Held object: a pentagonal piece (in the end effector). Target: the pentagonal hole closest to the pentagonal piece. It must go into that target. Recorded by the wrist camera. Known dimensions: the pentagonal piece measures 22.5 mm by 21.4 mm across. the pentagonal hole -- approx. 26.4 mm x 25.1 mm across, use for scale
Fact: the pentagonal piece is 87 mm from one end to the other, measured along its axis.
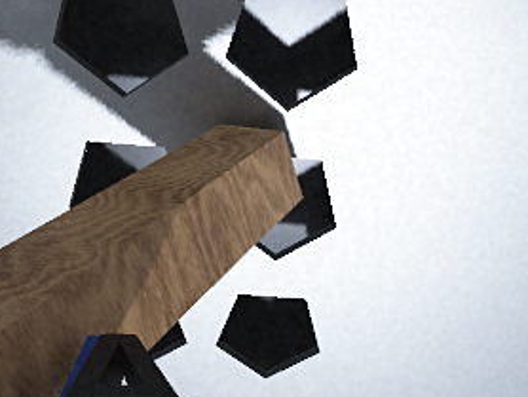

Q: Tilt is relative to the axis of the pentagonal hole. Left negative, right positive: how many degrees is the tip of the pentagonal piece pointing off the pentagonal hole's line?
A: 20°
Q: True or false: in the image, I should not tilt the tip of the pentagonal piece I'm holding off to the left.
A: False
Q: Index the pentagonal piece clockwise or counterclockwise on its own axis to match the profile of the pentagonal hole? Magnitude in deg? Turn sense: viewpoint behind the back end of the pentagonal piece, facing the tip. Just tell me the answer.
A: Clockwise, 5 degrees
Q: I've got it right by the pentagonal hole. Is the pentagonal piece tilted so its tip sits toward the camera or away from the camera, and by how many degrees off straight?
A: Tip away from the camera, 2°
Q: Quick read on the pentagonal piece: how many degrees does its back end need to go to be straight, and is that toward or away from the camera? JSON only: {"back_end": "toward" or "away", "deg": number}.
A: {"back_end": "away", "deg": 2}
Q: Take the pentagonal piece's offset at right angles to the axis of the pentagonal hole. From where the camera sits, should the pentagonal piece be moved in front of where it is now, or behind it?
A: behind
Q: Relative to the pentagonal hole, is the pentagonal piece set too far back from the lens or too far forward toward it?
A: Too far forward toward the lens, 8.7 mm.
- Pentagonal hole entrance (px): (279, 205)
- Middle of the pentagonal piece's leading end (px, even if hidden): (254, 172)
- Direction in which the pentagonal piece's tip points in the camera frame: [0.34, -0.47, 0.81]
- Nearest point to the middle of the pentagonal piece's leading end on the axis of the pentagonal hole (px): (279, 212)
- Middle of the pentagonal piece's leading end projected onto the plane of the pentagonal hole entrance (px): (255, 166)
